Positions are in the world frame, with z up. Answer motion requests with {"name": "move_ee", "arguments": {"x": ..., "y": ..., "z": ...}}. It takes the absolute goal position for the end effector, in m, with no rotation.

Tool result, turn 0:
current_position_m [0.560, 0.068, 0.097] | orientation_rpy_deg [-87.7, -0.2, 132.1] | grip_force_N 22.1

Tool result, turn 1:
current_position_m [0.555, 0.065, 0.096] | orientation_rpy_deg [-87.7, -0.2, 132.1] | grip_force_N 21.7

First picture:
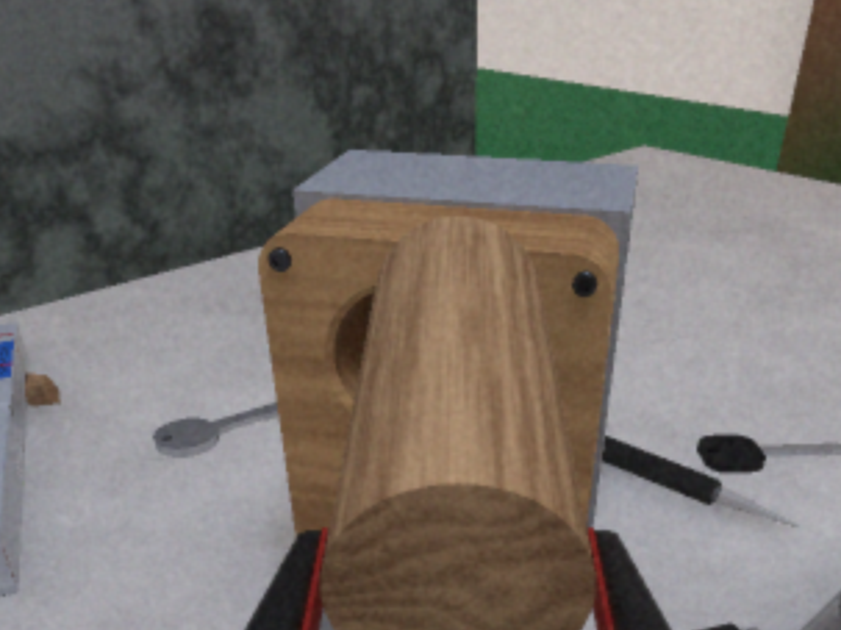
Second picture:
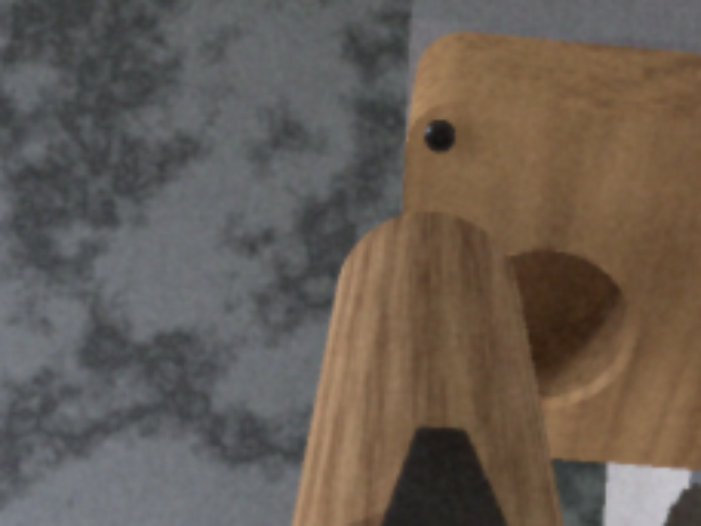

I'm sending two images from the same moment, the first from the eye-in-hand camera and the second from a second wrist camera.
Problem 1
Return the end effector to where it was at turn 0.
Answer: {"name": "move_ee", "arguments": {"x": 0.560, "y": 0.068, "z": 0.097}}
